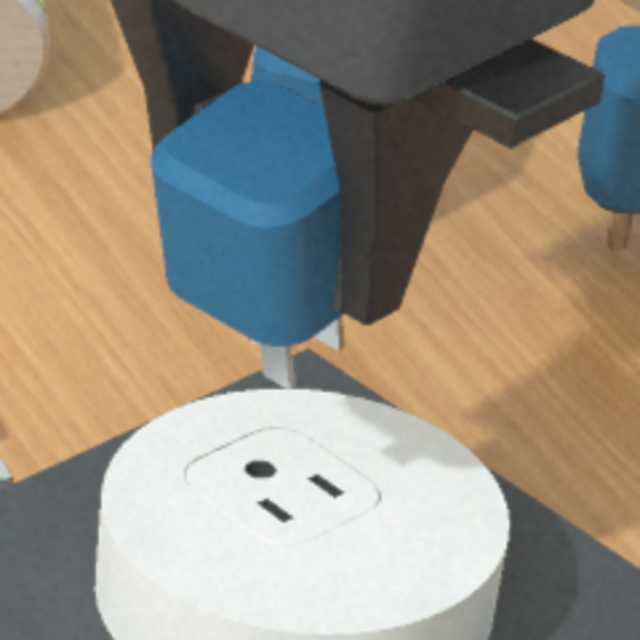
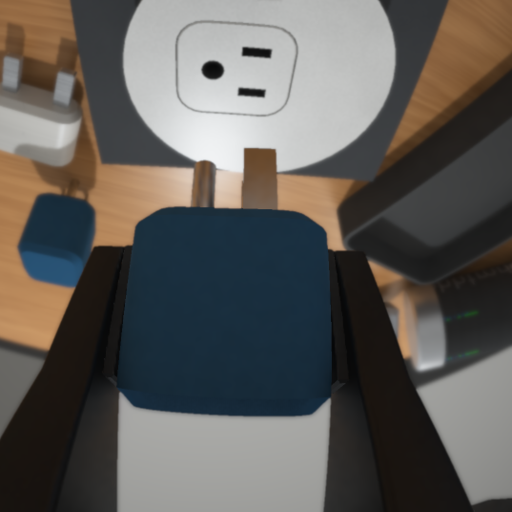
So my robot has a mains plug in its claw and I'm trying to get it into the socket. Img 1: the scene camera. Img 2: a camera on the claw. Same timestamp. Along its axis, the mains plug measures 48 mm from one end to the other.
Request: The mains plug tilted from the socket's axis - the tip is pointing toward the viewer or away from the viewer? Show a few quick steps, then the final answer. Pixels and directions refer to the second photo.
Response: Tip at (233, 165)
30 mm back along its center line: (227, 308)
If it were straight, that would be at (231, 296)
The difference has a component of 16.2 px away from the viewer
At about 2.42 px/mm, that's 16.2 / 2.42 = 6.7 mm
Its tail end leans asin(6.7 / 30) = 13° that way, so its tip points toward the viewer
So: toward
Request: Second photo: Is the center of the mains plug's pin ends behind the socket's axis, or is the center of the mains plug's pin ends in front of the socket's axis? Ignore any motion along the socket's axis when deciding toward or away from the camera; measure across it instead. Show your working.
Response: The second photo: tip at (233, 165), socket at (235, 71)
The first photo: tip at (283, 350), socket at (281, 484)
Let g be the gap along the axis, d the offset away from the second photo's camera, and s the offset to the right in the second photo
s ≈ -0.4 mm
In the second photo it looks 19.5 mm out along the axis: 0.52 g + 0.86 d = 19.5
In the first photo it looks 23.9 mm out along the axis: 0.8 g - 0.47 d - 0.37 s = 23.9
Solving: g = 31.7 mm, d = 3.5 mm
So: behind
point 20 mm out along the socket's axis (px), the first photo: (292, 397)
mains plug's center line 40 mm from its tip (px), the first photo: (266, 178)
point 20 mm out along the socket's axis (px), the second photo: (235, 117)
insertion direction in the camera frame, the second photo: [0.04, -0.78, 0.63]
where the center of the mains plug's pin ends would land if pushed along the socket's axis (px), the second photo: (233, 83)
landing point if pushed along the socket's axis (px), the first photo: (266, 491)
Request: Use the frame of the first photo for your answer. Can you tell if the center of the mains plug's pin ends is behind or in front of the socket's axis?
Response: in front
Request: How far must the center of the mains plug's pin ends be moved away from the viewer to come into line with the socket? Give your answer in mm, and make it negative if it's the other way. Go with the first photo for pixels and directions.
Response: 2.6
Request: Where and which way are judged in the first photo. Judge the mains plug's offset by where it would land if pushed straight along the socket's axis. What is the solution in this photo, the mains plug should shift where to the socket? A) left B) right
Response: B
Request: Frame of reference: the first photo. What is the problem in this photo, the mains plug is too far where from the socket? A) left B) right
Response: A
